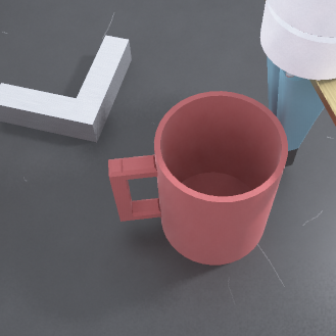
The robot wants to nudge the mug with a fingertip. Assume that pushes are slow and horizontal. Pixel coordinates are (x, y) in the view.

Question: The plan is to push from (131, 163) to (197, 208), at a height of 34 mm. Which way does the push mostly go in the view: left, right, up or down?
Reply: right

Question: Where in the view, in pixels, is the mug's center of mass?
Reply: (206, 189)

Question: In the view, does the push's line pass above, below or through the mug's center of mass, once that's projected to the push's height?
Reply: Below it

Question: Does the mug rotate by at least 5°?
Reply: Yes.
